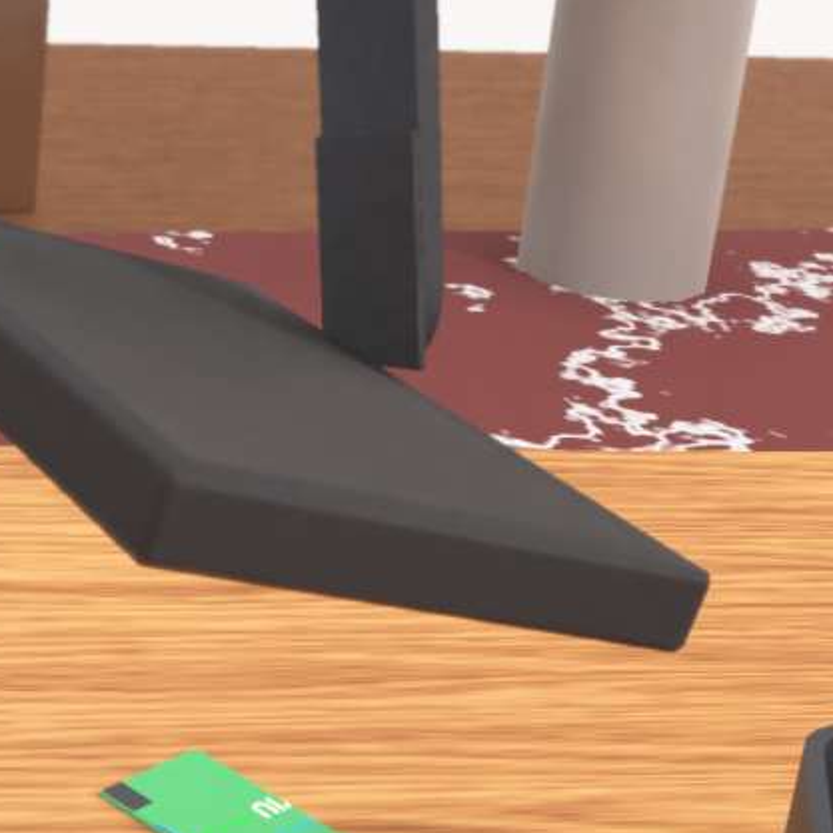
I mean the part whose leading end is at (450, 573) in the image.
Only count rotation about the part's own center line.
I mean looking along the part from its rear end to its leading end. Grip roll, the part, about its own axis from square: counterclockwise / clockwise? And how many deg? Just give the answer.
16° counterclockwise
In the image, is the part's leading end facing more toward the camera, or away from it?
toward
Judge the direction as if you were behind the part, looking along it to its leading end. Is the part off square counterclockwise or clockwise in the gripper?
counterclockwise
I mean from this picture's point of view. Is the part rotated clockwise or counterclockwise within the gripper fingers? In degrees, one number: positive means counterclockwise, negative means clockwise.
-16
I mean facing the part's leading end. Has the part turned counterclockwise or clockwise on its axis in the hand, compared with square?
clockwise
